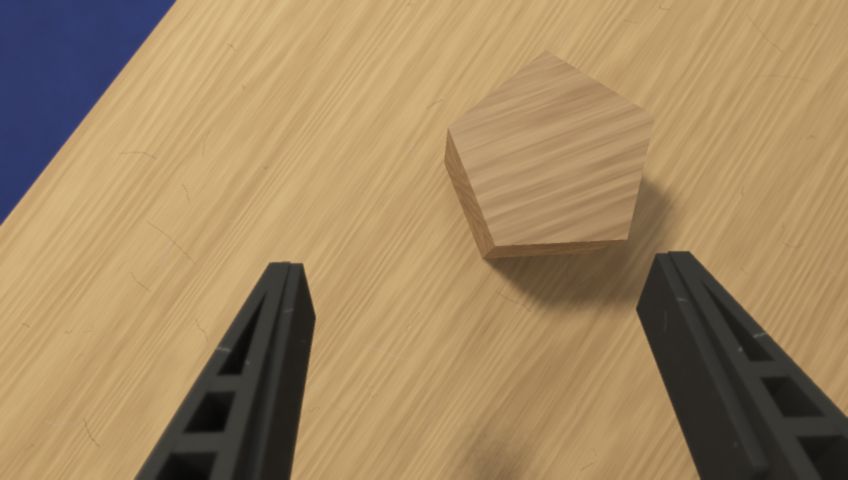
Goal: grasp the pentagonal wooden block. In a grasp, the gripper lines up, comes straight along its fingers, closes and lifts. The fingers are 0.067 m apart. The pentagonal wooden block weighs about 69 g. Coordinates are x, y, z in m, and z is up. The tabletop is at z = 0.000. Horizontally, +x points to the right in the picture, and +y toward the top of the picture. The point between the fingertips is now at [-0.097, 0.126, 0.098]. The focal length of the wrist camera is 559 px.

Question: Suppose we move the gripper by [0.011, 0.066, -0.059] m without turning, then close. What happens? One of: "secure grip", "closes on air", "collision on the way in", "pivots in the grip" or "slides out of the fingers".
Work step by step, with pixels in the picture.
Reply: Open fingertips: [389, 89] and [599, 83]
Their height above the table: 0.039 m
Way in: a finger hits the pentagonal wooden block at [623, 130].
Answer: collision on the way in

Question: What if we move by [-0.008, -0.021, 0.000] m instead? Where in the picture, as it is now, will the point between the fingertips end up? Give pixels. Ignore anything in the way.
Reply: [436, 394]

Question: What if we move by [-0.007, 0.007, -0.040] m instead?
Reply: [437, 265]

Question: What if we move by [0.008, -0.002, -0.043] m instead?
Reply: [492, 300]

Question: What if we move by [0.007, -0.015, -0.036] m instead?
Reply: [493, 348]
